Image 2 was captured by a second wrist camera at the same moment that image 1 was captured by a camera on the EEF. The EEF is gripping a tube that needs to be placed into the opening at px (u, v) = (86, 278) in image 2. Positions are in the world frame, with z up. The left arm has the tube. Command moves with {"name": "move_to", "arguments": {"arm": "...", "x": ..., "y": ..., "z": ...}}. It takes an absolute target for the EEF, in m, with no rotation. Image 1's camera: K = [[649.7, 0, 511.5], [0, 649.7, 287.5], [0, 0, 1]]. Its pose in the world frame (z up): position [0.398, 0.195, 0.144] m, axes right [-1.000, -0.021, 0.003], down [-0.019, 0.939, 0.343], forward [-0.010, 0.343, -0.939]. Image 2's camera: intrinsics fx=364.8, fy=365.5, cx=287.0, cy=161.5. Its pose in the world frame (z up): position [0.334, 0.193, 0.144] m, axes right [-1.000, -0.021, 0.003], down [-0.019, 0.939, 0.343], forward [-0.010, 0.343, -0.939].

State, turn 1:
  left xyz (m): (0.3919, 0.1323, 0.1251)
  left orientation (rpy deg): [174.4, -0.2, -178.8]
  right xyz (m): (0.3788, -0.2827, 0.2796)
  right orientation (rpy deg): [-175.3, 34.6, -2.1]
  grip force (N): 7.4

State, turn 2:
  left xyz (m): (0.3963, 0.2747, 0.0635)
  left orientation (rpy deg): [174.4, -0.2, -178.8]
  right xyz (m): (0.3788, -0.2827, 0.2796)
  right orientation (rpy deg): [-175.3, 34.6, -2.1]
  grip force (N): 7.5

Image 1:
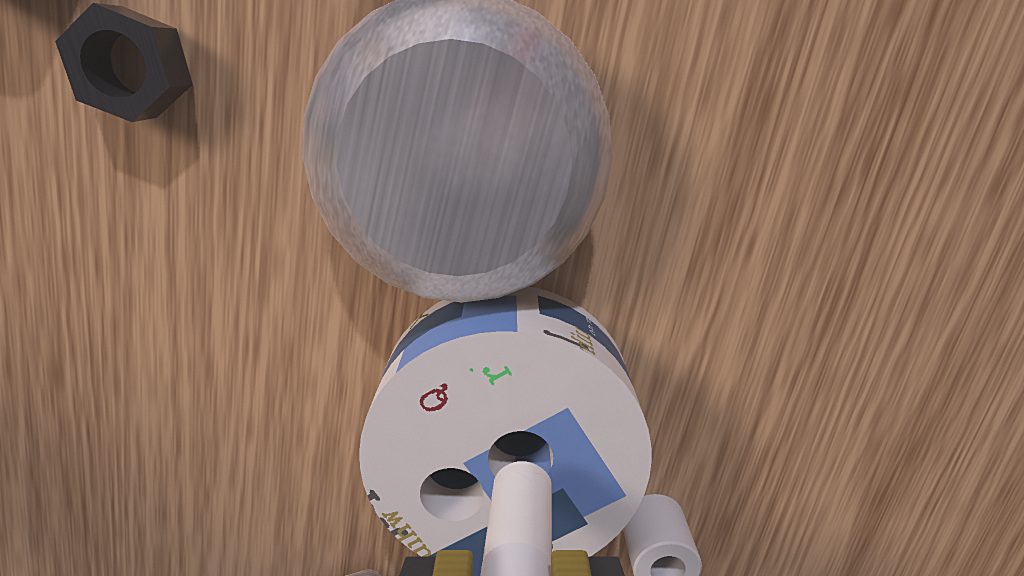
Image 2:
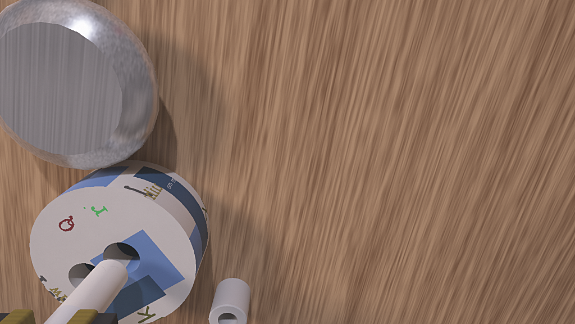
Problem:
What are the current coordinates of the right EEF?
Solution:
(0.3788, -0.2827, 0.2796)
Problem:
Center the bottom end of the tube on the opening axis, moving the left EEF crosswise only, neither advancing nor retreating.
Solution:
{"name": "move_to", "arguments": {"arm": "left", "x": 0.4113, "y": 0.2839, "z": 0.0635}}
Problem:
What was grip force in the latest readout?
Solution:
7.5 N
